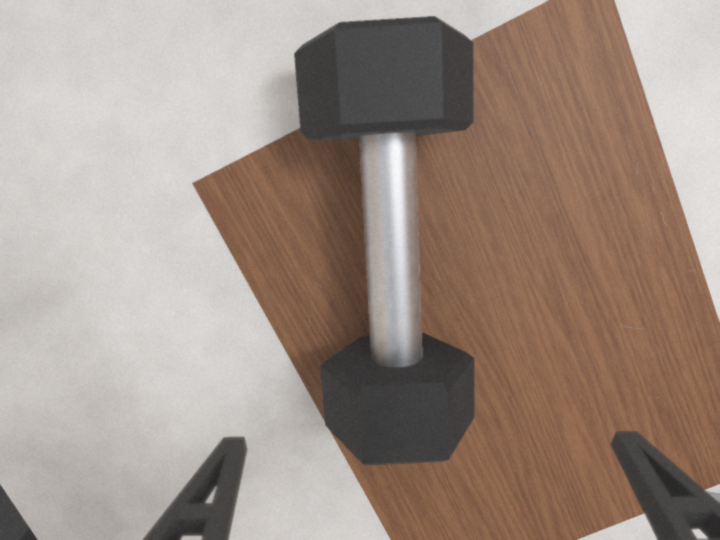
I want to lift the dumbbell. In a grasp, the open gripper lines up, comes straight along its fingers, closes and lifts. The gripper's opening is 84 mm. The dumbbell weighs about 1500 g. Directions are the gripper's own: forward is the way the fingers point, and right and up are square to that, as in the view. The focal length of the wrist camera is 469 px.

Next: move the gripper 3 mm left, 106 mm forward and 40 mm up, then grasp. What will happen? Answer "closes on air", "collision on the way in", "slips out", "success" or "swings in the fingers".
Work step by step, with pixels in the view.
Open fingertips: [279, 129] and [505, 125]
Their height above the table: 55 mm
Way in: clear.
The fingers overlap it by 7 mm from their tips.
They meet a corner or a slope.
That's too steep for friction to hold.
Answer: slips out
